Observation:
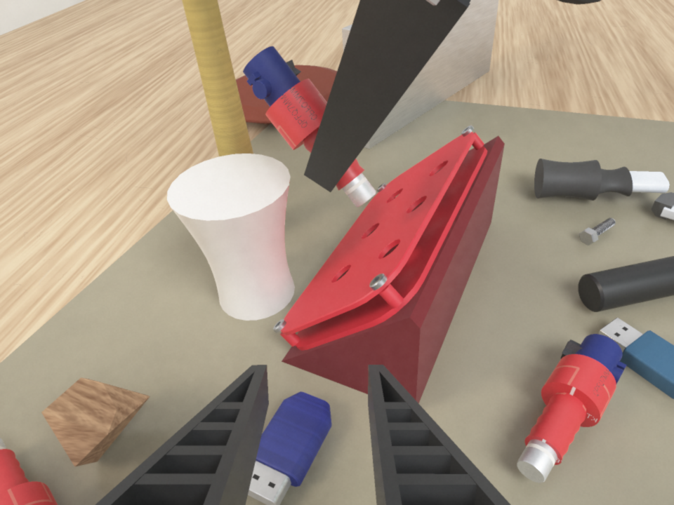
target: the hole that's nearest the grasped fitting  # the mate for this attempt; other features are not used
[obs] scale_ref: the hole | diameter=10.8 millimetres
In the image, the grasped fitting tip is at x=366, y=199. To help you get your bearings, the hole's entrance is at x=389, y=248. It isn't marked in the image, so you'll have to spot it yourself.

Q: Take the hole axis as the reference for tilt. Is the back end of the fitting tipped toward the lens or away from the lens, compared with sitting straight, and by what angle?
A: Away from the lens, 4°

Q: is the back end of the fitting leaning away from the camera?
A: yes

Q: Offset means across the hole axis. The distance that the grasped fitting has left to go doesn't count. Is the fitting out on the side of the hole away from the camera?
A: Yes

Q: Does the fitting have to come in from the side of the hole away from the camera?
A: Yes

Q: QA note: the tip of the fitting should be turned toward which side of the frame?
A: Right

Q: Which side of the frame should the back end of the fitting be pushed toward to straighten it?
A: Left

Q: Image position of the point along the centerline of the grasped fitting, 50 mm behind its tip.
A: x=282, y=91

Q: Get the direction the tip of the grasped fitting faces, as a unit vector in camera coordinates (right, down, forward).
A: [0.62, 0.77, 0.15]

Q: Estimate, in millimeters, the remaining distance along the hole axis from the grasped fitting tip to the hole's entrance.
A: 19 mm

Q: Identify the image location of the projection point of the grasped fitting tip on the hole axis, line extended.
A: x=355, y=211

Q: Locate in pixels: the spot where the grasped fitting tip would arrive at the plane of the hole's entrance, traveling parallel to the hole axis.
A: x=399, y=236

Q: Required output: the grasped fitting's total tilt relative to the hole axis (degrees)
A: 6°
